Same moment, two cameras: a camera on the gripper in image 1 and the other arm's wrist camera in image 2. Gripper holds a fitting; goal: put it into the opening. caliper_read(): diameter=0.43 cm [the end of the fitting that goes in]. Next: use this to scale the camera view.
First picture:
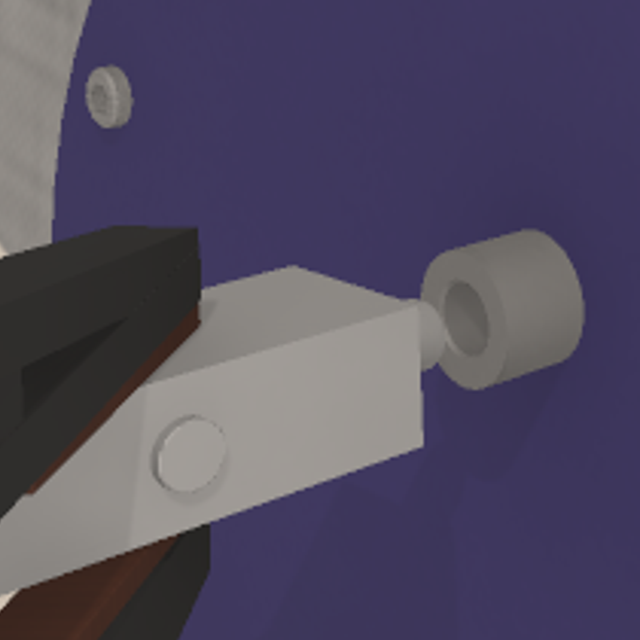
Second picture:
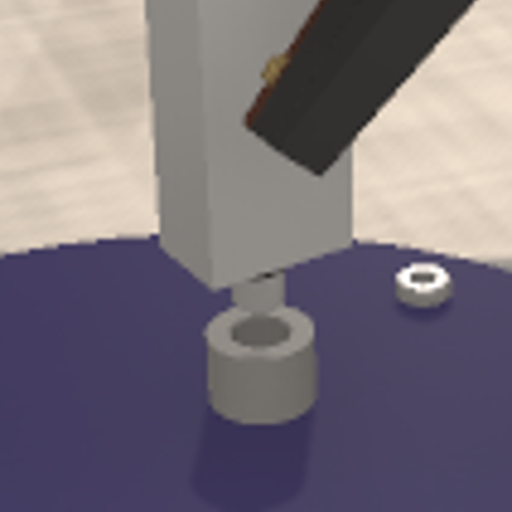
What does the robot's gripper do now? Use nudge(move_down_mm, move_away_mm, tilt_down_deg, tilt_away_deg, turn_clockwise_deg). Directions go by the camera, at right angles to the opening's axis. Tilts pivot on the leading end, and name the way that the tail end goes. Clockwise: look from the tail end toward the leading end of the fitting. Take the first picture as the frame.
nudge(0.0, -0.1, 0, 0, 0)
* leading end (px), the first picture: (426, 331)
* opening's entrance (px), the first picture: (463, 320)
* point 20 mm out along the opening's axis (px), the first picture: (166, 411)
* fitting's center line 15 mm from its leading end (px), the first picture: (203, 399)
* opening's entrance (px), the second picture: (260, 331)
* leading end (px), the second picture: (258, 301)
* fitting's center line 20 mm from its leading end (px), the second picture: (249, 68)
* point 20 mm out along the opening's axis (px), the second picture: (251, 102)
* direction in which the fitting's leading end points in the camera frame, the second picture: [0.01, 0.86, 0.52]
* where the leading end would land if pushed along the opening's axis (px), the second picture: (259, 331)
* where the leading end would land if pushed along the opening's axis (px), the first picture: (462, 320)
